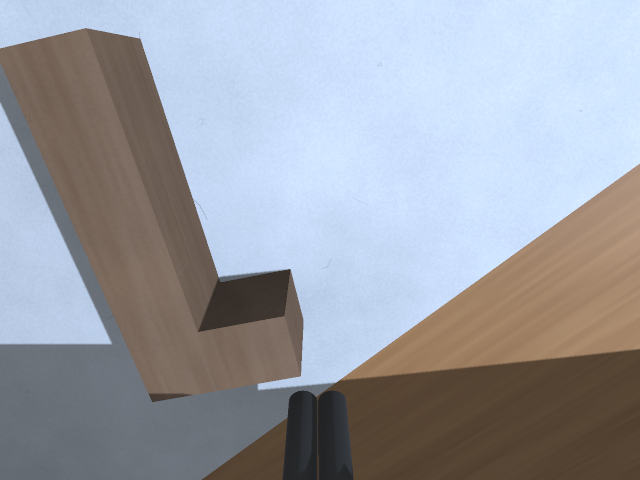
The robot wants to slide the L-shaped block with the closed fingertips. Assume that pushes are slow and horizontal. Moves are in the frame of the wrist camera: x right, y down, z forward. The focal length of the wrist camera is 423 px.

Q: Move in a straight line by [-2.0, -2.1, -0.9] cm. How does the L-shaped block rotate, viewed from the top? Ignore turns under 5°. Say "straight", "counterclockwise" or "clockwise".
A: straight
